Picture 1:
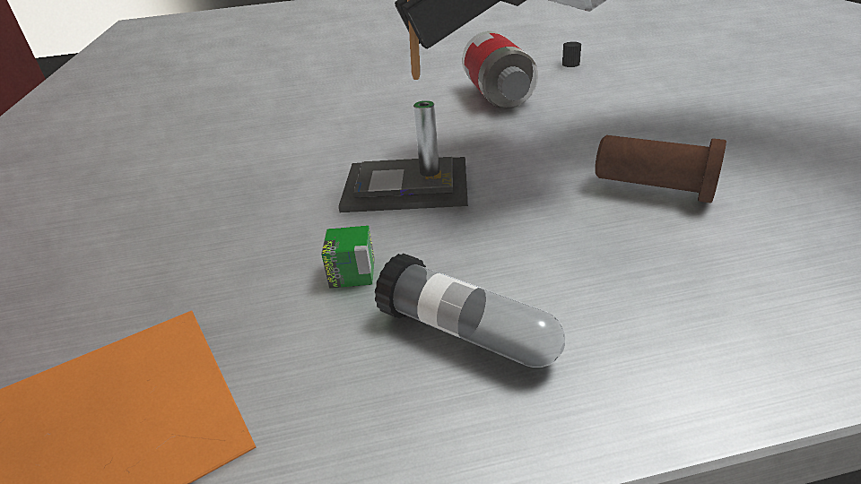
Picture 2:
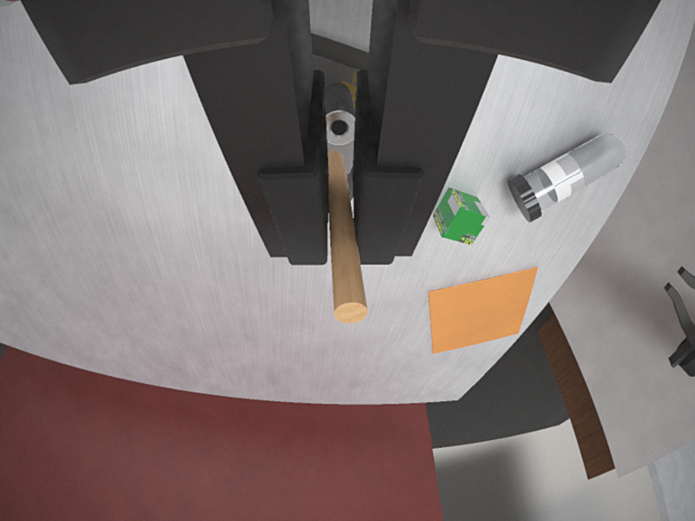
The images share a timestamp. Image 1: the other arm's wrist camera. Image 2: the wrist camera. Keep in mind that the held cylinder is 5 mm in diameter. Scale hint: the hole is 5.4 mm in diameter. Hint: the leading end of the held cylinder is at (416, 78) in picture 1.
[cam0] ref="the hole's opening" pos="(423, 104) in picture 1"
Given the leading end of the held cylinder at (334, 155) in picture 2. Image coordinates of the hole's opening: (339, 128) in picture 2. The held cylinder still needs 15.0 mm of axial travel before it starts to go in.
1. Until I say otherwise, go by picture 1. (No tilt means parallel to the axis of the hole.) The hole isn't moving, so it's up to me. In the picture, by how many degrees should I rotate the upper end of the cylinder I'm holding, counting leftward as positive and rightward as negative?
2.3°
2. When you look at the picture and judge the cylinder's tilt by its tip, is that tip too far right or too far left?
The tip is too far left.
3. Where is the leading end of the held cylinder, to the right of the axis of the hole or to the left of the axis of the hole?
Left
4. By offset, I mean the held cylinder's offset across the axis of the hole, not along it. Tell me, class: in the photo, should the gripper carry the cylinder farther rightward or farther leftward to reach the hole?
It should carry it farther rightward.
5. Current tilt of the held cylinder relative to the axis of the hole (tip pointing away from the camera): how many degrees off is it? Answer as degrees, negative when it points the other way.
1.1
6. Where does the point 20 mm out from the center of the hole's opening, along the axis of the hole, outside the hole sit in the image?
(420, 69)
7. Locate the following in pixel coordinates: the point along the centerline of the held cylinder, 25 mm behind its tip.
(413, 33)
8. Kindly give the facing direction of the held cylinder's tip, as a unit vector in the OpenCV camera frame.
[0.03, 0.81, 0.59]
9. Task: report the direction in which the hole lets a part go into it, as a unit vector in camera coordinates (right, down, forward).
[0.07, 0.82, 0.57]
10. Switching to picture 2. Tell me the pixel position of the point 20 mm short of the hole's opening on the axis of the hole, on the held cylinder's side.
(340, 153)
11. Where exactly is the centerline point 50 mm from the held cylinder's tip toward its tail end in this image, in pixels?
(347, 276)
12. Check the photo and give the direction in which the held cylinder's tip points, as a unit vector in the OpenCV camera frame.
[-0.07, -0.67, 0.74]
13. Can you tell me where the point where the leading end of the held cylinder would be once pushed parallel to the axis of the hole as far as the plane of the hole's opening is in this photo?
(334, 136)
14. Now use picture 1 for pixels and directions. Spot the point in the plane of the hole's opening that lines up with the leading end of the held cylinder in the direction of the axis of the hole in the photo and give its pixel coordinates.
(418, 104)
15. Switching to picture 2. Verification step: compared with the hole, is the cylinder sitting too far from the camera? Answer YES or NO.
YES
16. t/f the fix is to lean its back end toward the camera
false
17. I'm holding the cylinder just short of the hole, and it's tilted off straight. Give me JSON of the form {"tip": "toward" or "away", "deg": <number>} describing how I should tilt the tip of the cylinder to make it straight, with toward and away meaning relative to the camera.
{"tip": "toward", "deg": 1.8}
